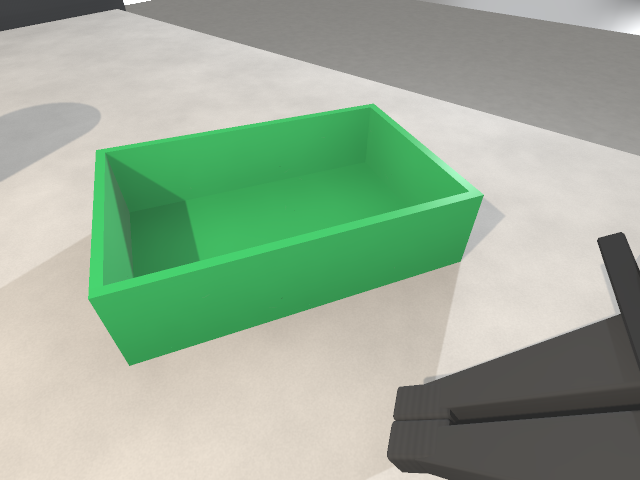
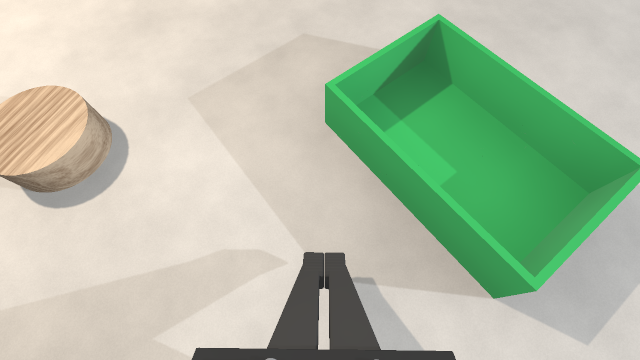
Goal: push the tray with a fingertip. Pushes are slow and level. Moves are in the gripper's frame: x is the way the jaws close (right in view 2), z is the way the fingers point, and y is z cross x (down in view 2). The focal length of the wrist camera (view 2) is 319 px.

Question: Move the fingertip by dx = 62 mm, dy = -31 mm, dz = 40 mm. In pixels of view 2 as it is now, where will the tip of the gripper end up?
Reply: [430, 171]

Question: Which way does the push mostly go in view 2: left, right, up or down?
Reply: right

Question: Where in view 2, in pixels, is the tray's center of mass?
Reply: [459, 146]

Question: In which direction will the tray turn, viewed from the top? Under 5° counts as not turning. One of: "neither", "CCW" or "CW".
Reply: neither
